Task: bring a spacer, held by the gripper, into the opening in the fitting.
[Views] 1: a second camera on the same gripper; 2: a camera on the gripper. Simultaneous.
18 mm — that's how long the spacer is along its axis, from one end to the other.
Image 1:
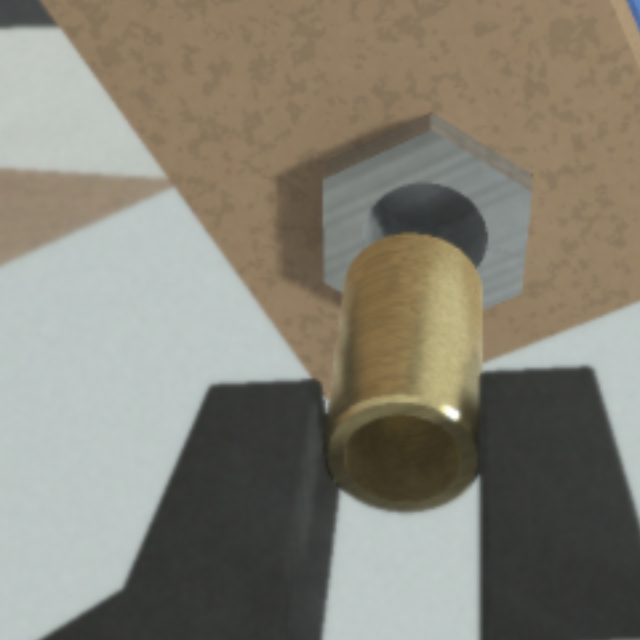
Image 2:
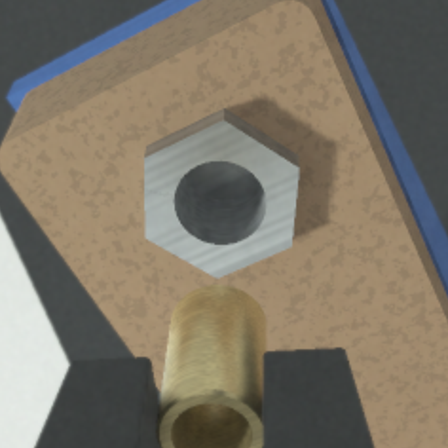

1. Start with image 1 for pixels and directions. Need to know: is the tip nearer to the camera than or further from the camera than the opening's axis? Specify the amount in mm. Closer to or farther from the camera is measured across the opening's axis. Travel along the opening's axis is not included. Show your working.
Image 1: tip at (413,292), opening at (425,238)
Image 2: tip at (218,326), opening at (220,204)
Let g be the gap along the axis, d the offset away from image 1's camera, and s the offset to the right in image 1
s ≈ -0.7 mm
In image 1 it looks 3.9 mm out along the axis: 0.52 g + 0.86 d + 0.01 s = 3.9
In image 2 it looks 12.3 mm out along the axis: 0.47 g - 0.88 d + 0.01 s = 12.3
Solving: g = 16.3 mm, d = -5.3 mm
Answer: 5.3 mm nearer
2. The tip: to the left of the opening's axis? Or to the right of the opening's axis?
left
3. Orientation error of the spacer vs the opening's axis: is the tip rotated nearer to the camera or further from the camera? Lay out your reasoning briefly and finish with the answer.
If it were straight, the spacer would be seen about 33° from end-on
It's seen about 36° from end-on
Its rear end leans 36 - 33 = 3° further from the camera, so its tip points nearer to the camera
Answer: nearer
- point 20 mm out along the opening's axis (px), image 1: (416,383)
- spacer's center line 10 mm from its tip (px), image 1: (407,381)
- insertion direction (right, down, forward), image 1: [0.00, -0.67, 0.75]
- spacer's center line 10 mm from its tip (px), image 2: (215,384)
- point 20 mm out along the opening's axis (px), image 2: (213,303)
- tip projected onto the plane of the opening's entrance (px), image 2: (223,245)
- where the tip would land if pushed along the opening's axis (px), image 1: (420,181)
